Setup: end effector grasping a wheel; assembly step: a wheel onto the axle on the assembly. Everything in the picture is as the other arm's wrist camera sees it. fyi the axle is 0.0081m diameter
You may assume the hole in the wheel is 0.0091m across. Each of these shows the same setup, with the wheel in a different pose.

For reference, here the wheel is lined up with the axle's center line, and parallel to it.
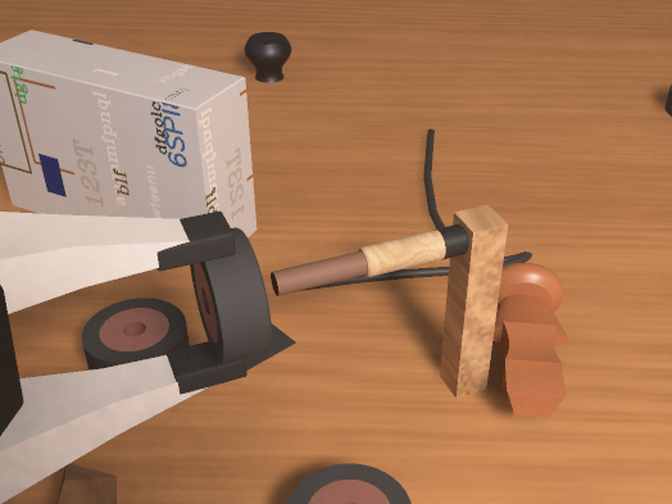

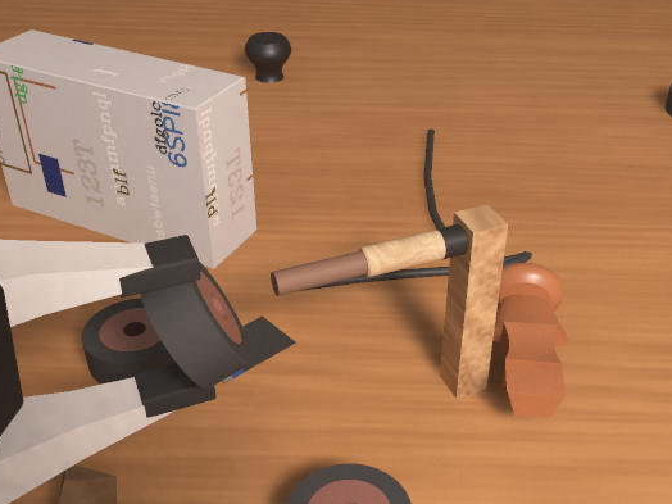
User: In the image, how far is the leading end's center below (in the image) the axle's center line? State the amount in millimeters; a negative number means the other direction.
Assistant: +2.9
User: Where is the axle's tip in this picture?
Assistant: (274, 283)

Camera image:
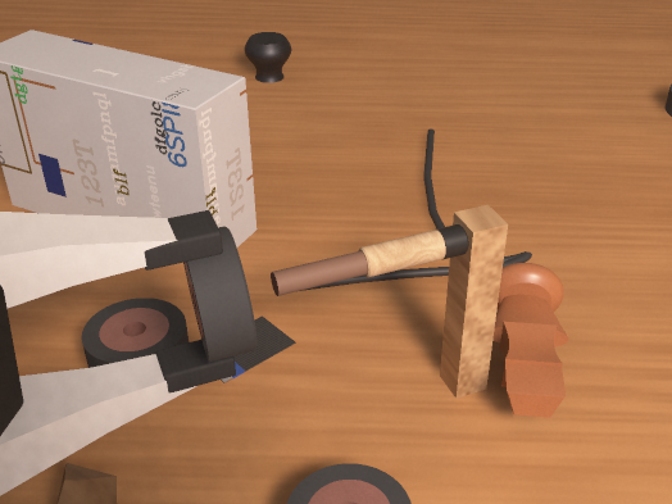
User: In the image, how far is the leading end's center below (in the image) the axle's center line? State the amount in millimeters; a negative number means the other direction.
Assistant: -1.3
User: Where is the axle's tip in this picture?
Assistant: (274, 283)

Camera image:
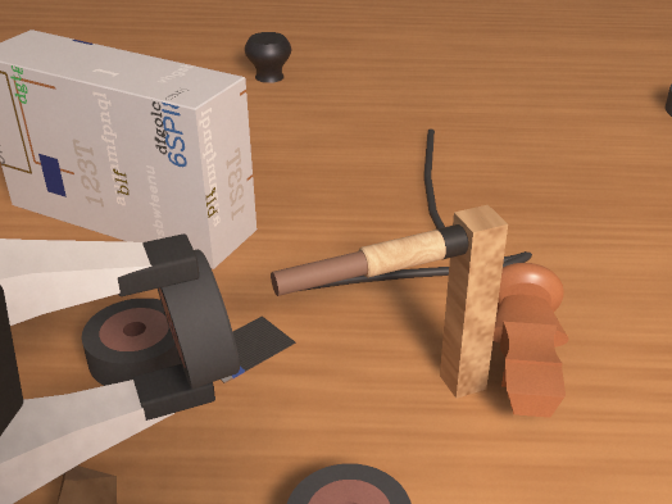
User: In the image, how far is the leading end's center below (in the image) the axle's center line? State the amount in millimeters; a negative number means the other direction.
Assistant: +4.1
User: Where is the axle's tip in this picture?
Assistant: (274, 283)

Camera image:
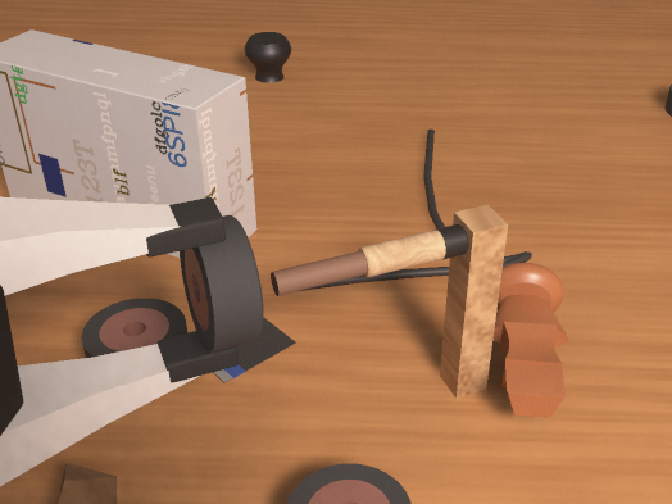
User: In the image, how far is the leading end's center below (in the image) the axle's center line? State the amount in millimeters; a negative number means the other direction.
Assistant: -4.1
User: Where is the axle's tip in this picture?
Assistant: (274, 283)

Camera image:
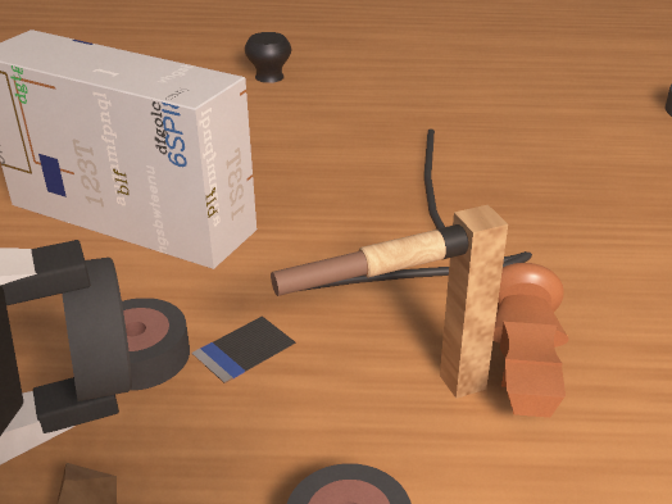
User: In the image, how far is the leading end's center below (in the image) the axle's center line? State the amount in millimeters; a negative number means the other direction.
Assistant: +0.9
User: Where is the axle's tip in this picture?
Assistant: (274, 283)

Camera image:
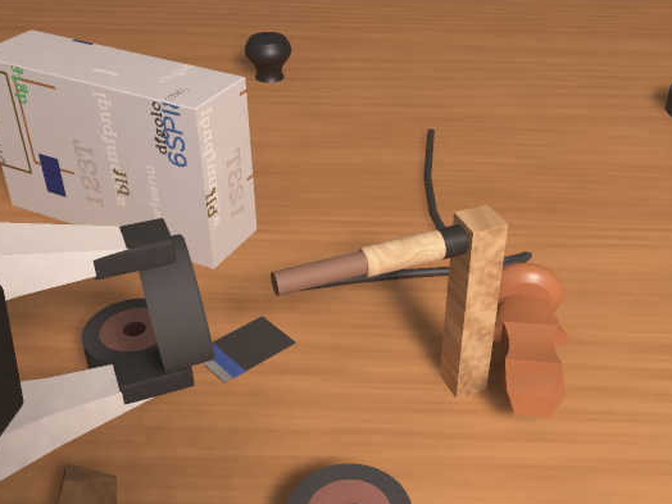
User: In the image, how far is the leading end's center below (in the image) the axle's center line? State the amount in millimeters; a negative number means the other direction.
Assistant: -1.8
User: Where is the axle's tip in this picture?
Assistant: (274, 283)
